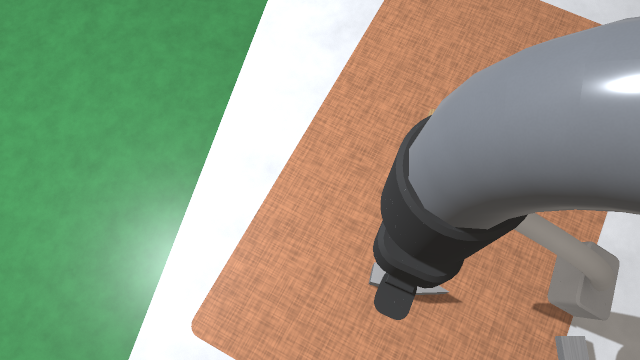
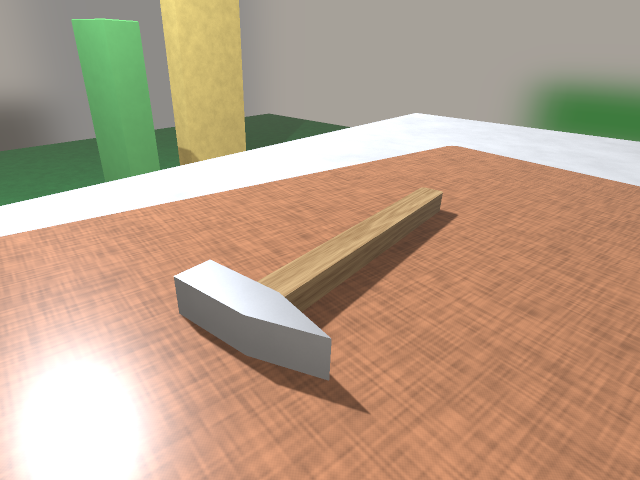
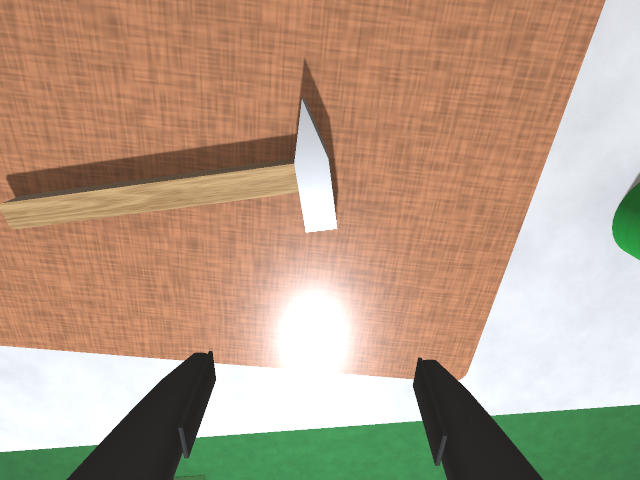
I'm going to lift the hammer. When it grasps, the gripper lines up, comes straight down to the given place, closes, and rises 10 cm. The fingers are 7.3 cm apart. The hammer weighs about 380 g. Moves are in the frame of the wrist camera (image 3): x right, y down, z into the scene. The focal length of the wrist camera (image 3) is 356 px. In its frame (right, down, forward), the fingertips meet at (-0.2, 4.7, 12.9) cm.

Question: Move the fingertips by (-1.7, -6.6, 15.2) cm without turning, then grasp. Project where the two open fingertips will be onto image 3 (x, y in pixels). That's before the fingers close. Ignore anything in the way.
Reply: (250, 213) and (342, 216)

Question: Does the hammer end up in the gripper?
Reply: Yes

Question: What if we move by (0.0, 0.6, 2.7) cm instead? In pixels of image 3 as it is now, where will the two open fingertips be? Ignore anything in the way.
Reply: (232, 356) and (398, 361)

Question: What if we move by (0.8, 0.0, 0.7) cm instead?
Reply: (239, 359) and (430, 365)

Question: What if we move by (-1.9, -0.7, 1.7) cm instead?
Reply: (181, 333) and (358, 339)

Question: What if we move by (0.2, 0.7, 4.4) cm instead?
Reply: (246, 348) and (395, 352)

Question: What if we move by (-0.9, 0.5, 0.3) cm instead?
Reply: (192, 376) and (387, 382)

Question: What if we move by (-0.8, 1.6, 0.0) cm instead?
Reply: (193, 409) and (393, 415)

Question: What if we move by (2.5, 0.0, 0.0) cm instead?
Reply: (284, 365) and (484, 371)

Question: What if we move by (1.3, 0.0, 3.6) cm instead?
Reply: (265, 337) and (421, 342)
